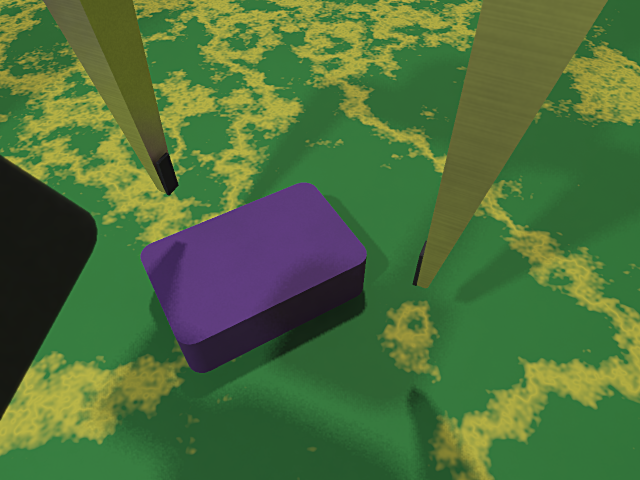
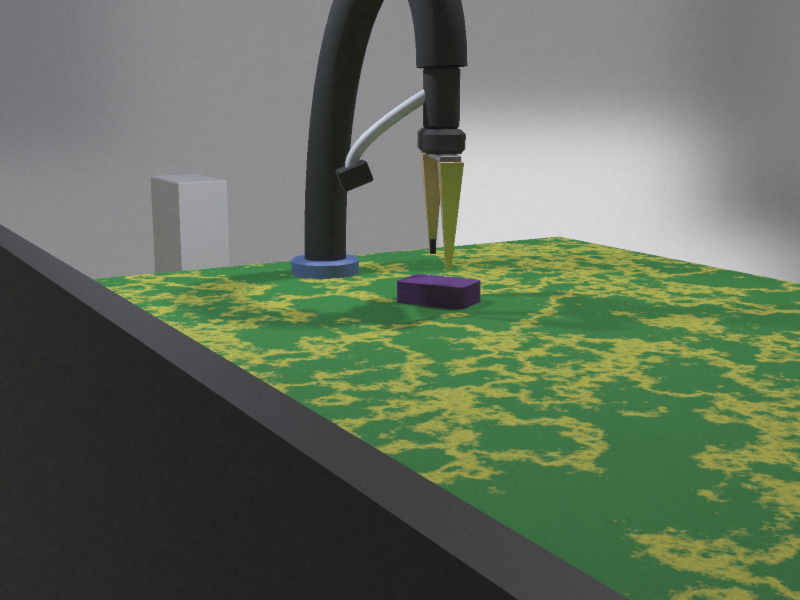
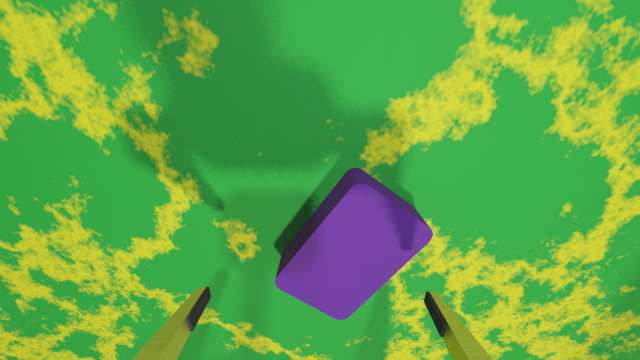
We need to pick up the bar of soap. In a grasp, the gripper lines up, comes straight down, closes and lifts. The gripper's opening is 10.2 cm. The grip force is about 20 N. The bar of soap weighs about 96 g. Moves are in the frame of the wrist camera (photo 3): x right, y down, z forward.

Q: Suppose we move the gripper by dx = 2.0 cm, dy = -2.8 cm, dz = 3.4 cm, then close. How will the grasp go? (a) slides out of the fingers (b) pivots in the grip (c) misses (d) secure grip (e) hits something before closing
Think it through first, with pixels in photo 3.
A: Open fingertips: (267, 220) and (432, 223)
Their height above the table: 0.9 cm
Way in: clear.
The fingers overlap it by 1.6 cm from their tips.
Width at the pads: 6.6 cm
Once gripped, the pads press on it about 15° from head-on.
Weight: about 96 g
Center of mass: (347, 246), 1.8 cm horizontally from the middle of where it's gripped
The pads can hold that.
Answer: d

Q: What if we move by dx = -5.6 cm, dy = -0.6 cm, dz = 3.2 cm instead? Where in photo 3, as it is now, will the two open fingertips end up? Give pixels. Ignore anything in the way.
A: (144, 257) and (310, 260)

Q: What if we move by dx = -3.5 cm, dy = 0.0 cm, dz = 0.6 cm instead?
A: (145, 286) and (349, 290)
